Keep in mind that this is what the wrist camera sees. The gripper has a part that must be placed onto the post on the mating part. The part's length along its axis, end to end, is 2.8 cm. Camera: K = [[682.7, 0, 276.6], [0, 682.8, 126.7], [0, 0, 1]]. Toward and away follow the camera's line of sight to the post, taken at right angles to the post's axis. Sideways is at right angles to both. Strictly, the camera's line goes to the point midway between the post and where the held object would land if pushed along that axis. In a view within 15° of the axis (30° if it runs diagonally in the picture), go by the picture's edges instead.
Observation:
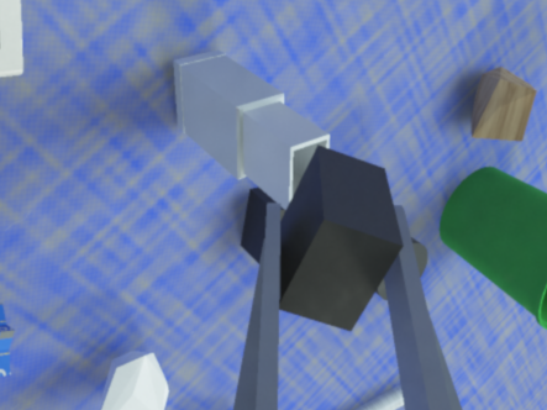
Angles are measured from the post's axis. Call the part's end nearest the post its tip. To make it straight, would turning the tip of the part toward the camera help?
Yes
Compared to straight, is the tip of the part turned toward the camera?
No
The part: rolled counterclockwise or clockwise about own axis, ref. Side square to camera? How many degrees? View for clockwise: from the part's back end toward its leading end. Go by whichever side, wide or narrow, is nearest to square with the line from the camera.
28° clockwise
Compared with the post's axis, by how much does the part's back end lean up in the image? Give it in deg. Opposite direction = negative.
-24
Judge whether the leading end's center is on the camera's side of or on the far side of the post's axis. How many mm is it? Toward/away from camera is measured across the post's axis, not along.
3.7 mm to the camera's side
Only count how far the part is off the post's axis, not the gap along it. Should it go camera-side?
No.
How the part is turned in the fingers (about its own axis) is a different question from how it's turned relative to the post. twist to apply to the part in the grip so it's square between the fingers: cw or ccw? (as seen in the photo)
ccw
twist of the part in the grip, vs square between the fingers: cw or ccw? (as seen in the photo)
cw
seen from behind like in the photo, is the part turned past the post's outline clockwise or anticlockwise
clockwise
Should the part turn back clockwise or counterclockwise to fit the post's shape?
counterclockwise
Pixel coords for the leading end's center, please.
(330, 196)
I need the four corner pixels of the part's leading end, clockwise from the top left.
(317, 143), (384, 167), (341, 245), (278, 224)
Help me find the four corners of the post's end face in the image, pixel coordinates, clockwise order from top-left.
(290, 147), (329, 134), (326, 198), (289, 213)
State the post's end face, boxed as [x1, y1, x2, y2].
[289, 134, 329, 213]
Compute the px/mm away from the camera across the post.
2.7
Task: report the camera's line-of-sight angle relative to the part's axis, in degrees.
34
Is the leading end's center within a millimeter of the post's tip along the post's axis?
no
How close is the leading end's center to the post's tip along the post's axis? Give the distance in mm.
12.6 mm
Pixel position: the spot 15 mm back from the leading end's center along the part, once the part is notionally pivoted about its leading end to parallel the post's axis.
(373, 230)
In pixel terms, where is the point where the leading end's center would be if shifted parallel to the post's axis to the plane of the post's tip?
(298, 171)
